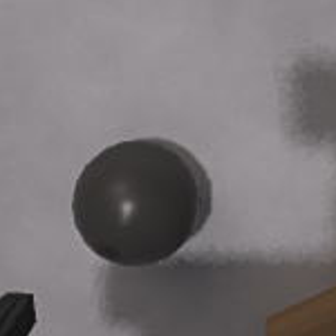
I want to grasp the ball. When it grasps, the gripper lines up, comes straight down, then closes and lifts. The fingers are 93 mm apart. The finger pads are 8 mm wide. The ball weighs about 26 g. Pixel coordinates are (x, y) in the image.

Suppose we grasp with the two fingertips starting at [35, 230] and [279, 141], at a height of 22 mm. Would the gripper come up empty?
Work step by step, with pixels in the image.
Way in: clear.
The fingers overlap it by 22 mm from their tips.
Width at the pads: 43 mm
Once gripped, the pads press on it head-on.
Weight: about 26 g
Center of mass: [137, 202], 3 mm horizontally from the middle of where it's gripped
The pads can hold that.
Answer: No.
